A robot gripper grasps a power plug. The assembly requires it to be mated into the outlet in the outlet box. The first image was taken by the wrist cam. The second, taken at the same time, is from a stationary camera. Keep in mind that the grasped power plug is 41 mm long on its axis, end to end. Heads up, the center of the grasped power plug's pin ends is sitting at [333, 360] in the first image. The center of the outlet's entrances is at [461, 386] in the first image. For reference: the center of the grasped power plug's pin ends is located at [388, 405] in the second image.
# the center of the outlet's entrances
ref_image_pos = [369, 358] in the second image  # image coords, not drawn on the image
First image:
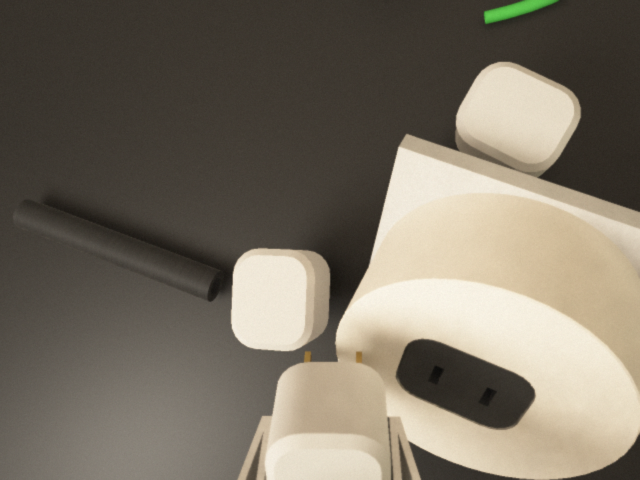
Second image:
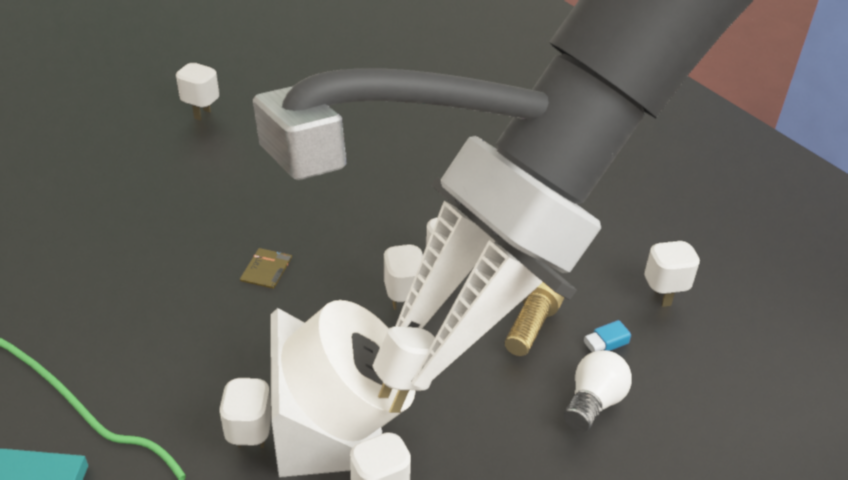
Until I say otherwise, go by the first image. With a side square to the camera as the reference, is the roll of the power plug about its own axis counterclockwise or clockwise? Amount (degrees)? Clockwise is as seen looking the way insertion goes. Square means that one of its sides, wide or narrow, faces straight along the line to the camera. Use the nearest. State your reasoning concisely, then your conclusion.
Across its tip, its midline runs from [305, 360] to [361, 360]
Square to the camera, that would run from [305, 359] to [361, 362]
So it's rolled about 3° counterclockwise
=> 3 deg counterclockwise

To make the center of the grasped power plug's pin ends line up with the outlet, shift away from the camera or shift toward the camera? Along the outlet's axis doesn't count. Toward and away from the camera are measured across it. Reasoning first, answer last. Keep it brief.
The first image: tip at [333, 360], outlet at [461, 386]
The second image: tip at [388, 405], outlet at [369, 358]
Let g be the gap along the axis, d the offset away from the first image's camera, and s the offset to the right in the first image
s ≈ -30.7 mm
In the first image it looks 4.7 mm out along the axis: 0.82 g + 0.57 d + 0.07 s = 4.7
In the second image it looks 25.2 mm across the axis (down is positive): 0.77 d - 0.64 s = 25.2
Solving: g = 3.3 mm, d = 7.2 mm
=> Toward

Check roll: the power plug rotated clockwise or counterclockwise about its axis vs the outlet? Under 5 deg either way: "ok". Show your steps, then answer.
Across its tip, its midline runs from [305, 360] to [361, 360]
Matched to the outlet, that would run from [306, 355] to [361, 365]
So it's rolled about 13° counterclockwise
=> Counterclockwise

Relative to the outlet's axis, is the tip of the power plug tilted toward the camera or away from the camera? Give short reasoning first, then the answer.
If it were straight, the power plug would be seen about 57° from end-on
It's seen about 38° from end-on
Its rear end leans 57 - 38 = 19° toward the camera, so its tip points away from the camera
=> Away

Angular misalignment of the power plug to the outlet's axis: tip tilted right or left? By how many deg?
17 deg left

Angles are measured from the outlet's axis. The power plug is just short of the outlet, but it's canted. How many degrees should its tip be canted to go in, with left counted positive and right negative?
-17°

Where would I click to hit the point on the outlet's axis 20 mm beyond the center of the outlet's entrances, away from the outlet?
[439, 459]

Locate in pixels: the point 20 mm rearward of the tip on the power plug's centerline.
[331, 417]

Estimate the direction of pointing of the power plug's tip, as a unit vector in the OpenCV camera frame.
[0.05, -0.44, 0.90]

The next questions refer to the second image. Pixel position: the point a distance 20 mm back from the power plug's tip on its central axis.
[402, 373]

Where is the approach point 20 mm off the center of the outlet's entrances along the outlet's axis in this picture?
[394, 338]

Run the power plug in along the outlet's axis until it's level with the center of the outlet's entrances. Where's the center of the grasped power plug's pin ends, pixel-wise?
[384, 408]

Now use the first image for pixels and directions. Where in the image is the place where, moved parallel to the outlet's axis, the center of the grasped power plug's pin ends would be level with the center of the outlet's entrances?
[338, 350]

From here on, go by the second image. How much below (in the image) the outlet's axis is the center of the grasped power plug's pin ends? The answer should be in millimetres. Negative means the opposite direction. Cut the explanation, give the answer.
+25.8

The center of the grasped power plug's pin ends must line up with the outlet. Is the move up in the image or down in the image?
Up
